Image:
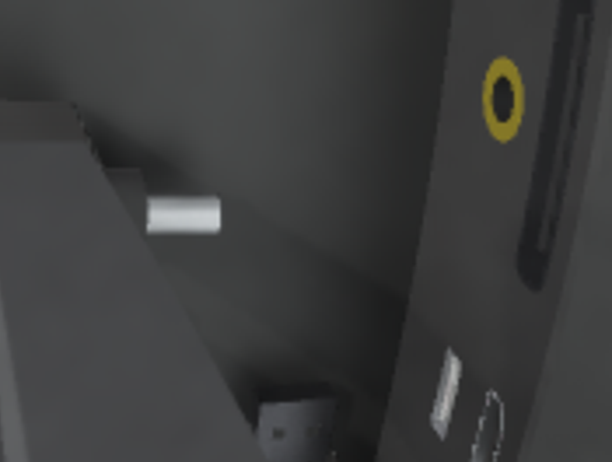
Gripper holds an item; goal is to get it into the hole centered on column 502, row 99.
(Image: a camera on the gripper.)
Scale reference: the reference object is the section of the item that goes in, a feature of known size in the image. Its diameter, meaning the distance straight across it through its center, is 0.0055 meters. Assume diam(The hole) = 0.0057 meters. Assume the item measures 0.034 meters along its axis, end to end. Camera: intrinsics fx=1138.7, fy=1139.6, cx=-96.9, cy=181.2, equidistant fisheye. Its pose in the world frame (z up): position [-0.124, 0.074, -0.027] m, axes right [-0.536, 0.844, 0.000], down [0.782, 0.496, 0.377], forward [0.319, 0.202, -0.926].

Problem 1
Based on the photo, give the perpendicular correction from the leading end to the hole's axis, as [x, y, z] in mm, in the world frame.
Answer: [-15.8, -10.5, 11.6]
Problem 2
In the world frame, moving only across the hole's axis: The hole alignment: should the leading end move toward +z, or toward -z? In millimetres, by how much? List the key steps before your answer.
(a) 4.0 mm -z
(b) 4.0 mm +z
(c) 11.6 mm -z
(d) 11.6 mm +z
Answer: Move toward the bottom of the picture ≈ -13.4 mm, along [0.78, 0.51, 0.36]
Move away from the viewer ≈ -17.7 mm, along [0.30, 0.20, -0.93]
z: -13.4 × 0.36 + -17.7 × -0.93 = 11.6 mm
Answer: d
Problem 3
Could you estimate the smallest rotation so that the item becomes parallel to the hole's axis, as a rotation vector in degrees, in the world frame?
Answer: [0, 0, 1]
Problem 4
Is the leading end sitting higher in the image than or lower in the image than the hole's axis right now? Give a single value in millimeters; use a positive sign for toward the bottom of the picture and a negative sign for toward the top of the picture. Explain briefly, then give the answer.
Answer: Leading end at (221, 212), hole at (502, 99)
Gap along the axis ≈ 31.5 mm
Pushed straight in, it lands at (441, 206)
Its miss has a component of 106.1 px toward the bottom of the picture
Scale that way ≈ 7.92 px/mm
Offset = 106.1 / 7.92 = 13.4 mm
Answer: +13.4
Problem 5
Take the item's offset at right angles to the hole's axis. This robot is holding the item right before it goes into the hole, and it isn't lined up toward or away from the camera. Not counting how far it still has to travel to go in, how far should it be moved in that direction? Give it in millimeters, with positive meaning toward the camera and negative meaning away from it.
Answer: +17.7 mm
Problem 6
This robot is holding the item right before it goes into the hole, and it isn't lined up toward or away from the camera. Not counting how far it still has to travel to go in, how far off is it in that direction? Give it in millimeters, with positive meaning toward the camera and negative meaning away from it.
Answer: -17.7 mm
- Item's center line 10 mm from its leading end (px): (145, 213)
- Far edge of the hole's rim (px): (491, 100)
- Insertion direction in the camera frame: [1.00, -0.02, -0.01]
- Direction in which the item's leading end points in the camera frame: [1.00, 0.00, 0.00]
